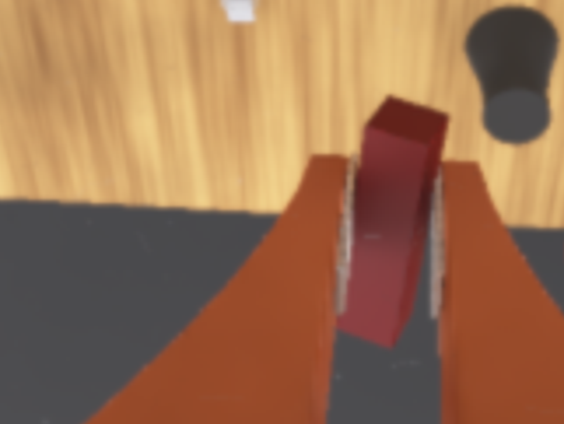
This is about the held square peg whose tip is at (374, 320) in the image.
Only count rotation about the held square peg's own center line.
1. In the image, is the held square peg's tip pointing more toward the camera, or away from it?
Away
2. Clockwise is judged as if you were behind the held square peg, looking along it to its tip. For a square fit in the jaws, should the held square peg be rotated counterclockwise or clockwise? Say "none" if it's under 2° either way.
Counterclockwise
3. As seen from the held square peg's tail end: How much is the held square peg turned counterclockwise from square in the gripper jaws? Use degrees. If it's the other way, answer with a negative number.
-19
